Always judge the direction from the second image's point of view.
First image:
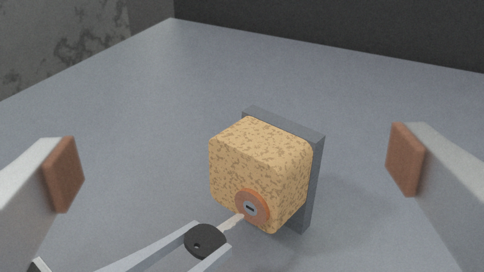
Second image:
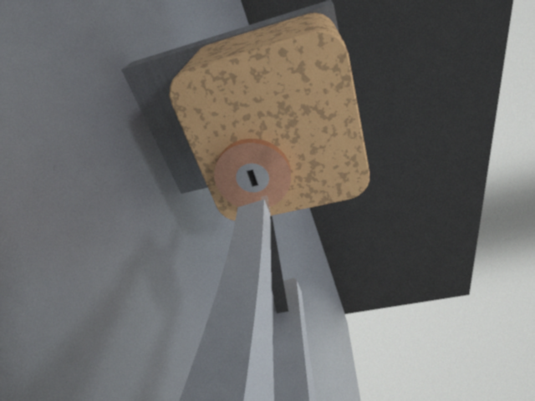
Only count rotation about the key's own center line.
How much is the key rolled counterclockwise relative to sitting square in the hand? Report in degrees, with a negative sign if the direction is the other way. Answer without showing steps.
-11
